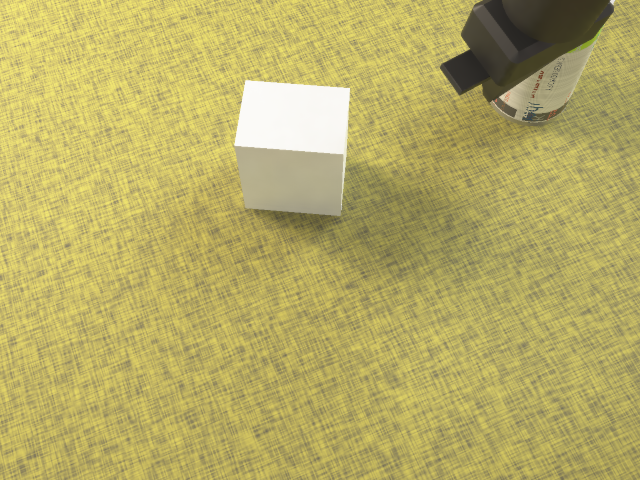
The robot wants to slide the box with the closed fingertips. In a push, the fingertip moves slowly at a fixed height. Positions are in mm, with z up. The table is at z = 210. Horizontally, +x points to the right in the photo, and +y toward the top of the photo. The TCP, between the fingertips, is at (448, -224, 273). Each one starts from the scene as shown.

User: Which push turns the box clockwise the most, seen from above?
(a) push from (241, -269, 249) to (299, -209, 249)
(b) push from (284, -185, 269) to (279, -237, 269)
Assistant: (a)
